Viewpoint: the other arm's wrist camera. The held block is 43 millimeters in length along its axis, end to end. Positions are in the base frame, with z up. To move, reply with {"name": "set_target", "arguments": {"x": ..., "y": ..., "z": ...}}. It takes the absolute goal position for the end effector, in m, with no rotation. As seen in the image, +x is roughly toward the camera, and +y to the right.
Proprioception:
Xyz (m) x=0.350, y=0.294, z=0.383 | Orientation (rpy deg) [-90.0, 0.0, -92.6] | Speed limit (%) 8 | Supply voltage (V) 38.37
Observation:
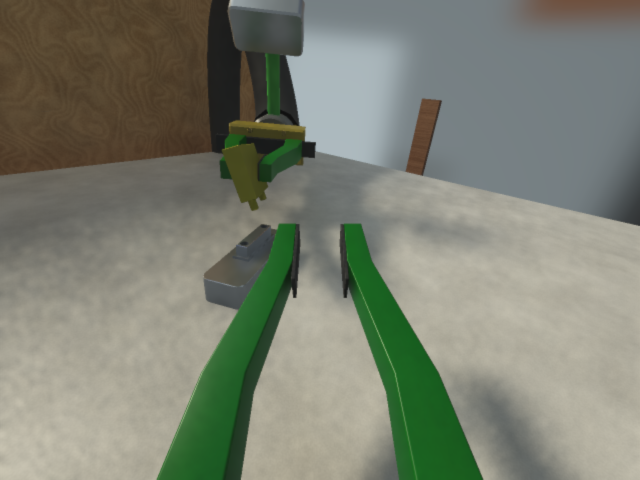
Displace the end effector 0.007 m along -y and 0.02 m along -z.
{"name": "set_target", "arguments": {"x": 0.350, "y": 0.287, "z": 0.363}}
